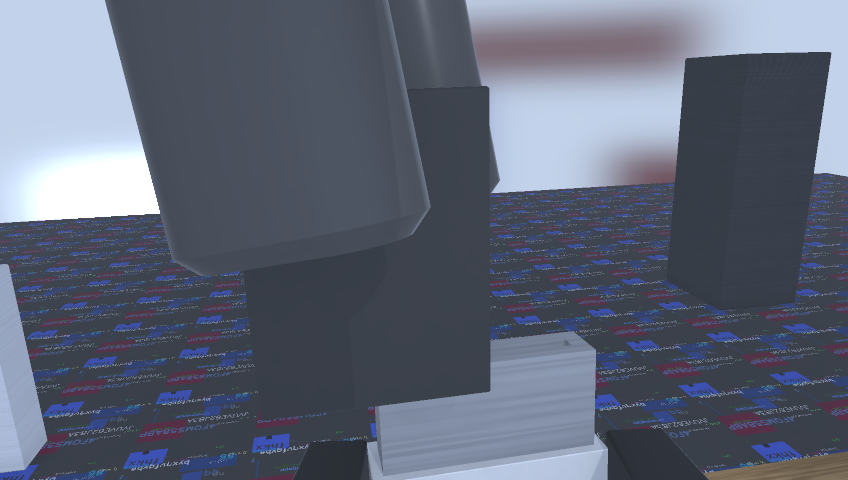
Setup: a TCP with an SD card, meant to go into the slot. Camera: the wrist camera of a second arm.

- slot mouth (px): [482, 352]
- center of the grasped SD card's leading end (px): [378, 401]
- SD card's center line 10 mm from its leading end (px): [373, 313]
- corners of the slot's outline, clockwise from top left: [390, 358], [564, 338], [572, 345], [393, 366]
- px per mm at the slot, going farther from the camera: 3.1
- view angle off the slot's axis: 67 degrees
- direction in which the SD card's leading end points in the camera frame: [0.03, 0.96, 0.26]
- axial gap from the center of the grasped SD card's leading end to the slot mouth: 2 mm
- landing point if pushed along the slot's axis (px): [379, 416]
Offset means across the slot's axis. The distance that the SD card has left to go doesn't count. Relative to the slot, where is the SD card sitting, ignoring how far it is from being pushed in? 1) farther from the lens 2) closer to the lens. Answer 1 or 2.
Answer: 2
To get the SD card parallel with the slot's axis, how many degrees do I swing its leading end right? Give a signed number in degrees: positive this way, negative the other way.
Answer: 1
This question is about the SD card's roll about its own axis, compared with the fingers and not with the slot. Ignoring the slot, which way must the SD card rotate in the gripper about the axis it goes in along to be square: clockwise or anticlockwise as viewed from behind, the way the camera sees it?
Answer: clockwise
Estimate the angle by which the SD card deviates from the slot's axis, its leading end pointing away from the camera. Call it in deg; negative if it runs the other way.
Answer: 3
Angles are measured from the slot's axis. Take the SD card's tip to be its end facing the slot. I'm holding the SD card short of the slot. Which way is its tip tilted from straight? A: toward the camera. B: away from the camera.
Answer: B
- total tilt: 3 degrees
